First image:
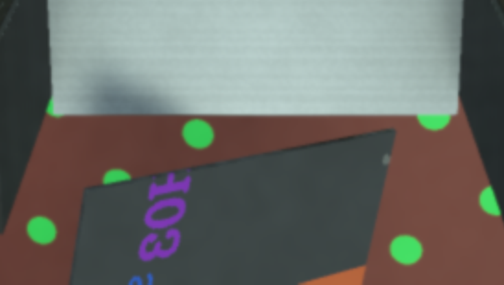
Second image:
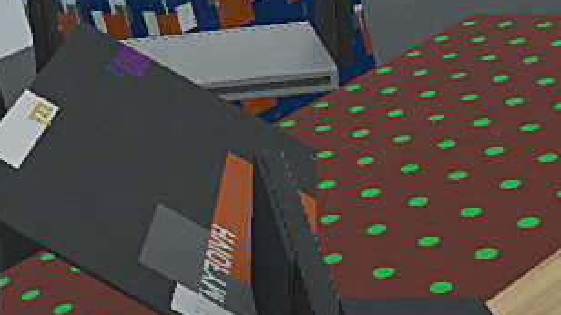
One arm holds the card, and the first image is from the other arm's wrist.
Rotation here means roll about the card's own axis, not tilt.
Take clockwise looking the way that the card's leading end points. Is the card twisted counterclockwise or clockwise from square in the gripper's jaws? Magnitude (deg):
Clockwise, 28°
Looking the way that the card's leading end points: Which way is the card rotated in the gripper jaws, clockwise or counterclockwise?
Clockwise
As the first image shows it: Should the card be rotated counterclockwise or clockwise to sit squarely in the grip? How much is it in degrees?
Clockwise, 28°
